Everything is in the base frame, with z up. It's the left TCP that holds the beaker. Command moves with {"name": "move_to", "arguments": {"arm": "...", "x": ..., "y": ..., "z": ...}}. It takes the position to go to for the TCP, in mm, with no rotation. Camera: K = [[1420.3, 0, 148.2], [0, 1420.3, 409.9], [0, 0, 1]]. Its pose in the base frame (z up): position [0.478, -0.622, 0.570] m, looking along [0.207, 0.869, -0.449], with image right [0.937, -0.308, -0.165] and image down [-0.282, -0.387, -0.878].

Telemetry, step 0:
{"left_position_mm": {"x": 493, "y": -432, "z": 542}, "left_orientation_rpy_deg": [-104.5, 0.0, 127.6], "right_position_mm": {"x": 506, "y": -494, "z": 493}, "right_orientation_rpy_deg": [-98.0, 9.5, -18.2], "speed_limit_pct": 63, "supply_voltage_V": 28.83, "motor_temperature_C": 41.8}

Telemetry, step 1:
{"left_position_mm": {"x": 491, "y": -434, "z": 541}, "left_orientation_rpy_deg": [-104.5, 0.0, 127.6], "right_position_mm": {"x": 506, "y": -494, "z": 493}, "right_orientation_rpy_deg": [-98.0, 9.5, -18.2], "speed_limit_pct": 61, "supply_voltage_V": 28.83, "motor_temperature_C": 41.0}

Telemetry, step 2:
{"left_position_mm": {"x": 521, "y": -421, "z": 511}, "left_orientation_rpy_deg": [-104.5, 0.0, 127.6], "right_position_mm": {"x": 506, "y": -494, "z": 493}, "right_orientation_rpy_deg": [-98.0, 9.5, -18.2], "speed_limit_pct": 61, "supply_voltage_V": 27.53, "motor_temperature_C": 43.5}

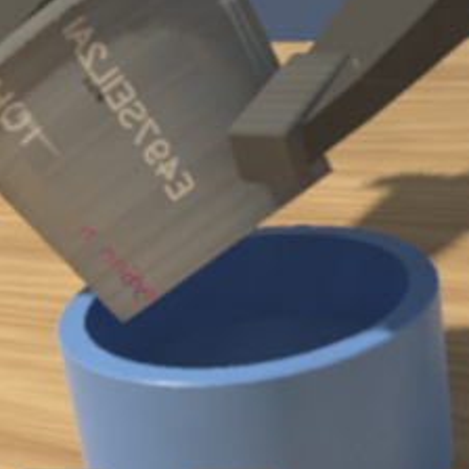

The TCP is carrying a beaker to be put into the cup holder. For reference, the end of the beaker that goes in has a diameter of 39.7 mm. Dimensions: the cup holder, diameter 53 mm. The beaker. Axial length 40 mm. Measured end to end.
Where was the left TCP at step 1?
{"x": 491, "y": -434, "z": 541}
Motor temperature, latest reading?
43.5 C
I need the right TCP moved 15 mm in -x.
{"name": "move_to", "arguments": {"arm": "right", "x": 491, "y": -494, "z": 493}}
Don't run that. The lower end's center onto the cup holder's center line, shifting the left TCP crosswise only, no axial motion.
{"name": "move_to", "arguments": {"arm": "left", "x": 525, "y": -415, "z": 511}}
